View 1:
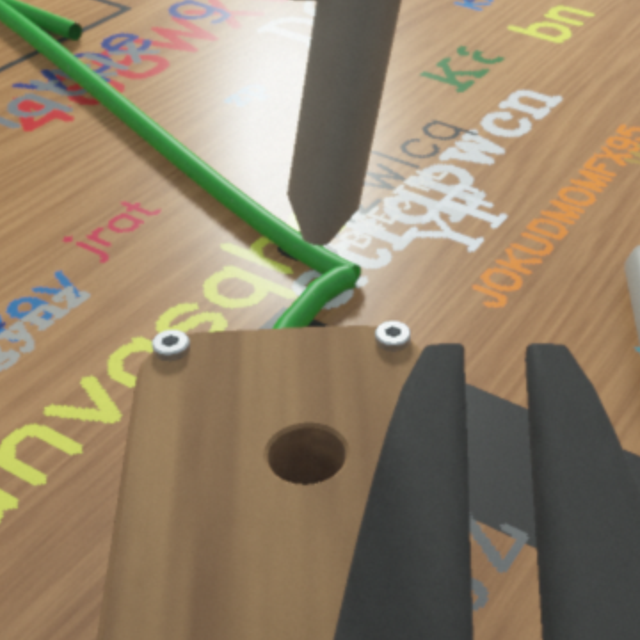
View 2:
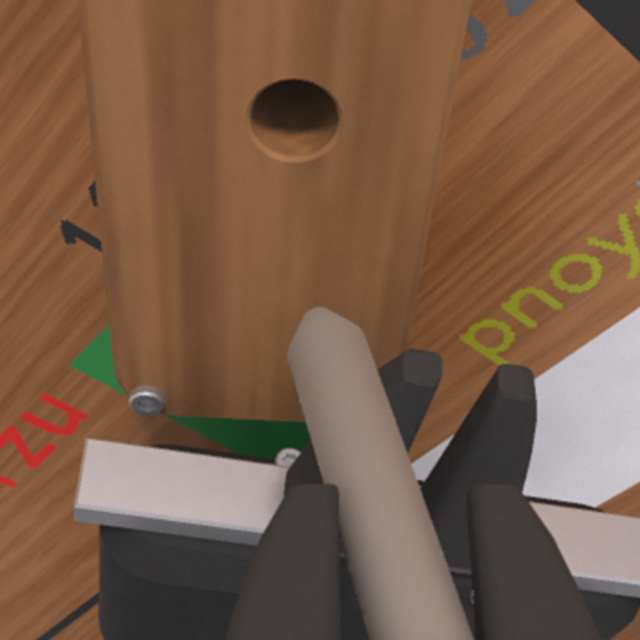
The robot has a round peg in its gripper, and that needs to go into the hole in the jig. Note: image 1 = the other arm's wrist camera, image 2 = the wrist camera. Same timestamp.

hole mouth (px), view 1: (306, 452)
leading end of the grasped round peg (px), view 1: (316, 238)
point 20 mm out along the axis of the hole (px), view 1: (299, 352)
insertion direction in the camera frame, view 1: [-0.04, 0.71, 0.70]
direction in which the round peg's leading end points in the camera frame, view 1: [-0.22, 0.78, 0.59]
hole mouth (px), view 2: (294, 121)
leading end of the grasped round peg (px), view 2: (317, 320)
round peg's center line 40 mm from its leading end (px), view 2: (404, 589)
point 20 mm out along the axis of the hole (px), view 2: (292, 222)
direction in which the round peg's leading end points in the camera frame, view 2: [-0.20, -0.76, 0.62]
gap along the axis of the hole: 37.7 mm
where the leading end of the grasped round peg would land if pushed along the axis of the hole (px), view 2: (317, 116)
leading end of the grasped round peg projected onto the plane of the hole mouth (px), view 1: (326, 447)
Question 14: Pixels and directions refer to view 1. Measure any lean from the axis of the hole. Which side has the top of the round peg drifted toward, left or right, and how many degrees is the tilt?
Right, 11.5°
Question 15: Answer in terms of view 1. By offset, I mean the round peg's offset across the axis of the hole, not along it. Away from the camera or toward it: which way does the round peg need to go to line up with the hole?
toward
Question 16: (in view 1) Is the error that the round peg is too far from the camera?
Yes
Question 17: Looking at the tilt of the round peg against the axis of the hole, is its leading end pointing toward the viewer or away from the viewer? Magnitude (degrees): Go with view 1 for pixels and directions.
toward, 5.7°
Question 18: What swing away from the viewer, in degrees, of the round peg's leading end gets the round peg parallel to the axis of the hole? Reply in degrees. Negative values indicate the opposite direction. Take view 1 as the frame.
+5.7
